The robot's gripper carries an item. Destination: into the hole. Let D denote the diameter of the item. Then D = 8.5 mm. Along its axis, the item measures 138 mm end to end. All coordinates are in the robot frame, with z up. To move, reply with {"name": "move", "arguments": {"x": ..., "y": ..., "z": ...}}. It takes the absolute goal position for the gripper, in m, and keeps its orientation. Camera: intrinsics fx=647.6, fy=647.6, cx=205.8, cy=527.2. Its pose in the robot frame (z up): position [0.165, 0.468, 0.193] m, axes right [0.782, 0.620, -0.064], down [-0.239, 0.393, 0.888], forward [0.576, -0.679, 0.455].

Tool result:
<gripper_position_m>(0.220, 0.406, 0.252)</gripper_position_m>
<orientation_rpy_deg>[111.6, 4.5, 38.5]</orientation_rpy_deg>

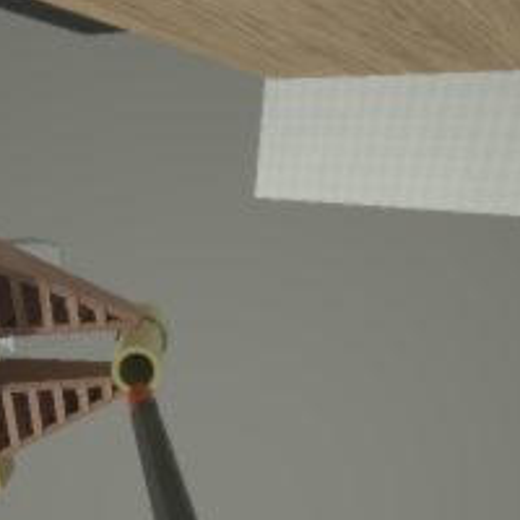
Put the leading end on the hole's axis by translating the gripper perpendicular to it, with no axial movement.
{"name": "move", "arguments": {"x": 0.218, "y": 0.405, "z": 0.248}}

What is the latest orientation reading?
[111.6, 4.5, 38.5]
